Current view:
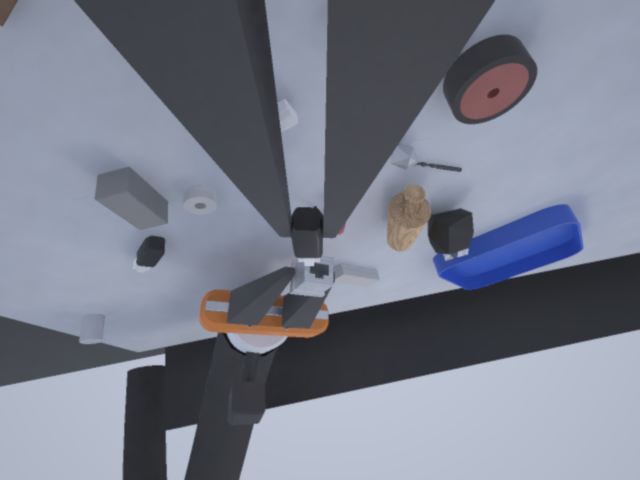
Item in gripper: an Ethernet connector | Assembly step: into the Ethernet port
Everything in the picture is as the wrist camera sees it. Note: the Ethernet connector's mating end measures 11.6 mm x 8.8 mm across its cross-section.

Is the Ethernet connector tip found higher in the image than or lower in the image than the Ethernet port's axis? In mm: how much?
higher, 3 mm
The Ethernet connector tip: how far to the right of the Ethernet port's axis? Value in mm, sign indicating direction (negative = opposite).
-10
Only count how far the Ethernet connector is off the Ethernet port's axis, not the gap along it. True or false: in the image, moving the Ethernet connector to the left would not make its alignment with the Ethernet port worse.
False
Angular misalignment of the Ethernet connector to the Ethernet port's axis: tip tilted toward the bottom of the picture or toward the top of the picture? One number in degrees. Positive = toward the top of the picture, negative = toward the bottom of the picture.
-1
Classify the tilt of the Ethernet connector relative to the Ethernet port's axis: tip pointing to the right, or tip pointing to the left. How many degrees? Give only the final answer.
right, 21°
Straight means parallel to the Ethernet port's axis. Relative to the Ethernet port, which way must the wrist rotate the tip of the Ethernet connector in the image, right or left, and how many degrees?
Left, 21 degrees
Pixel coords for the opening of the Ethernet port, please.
(319, 269)
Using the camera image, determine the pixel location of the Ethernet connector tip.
(309, 256)
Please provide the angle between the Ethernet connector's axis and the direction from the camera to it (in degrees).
22°
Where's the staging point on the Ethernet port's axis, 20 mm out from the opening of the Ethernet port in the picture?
(332, 258)
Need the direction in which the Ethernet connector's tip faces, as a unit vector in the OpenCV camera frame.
[-0.03, 0.41, 0.91]
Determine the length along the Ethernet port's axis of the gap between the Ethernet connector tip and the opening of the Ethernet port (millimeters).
11 mm
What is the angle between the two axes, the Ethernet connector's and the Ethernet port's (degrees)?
21°
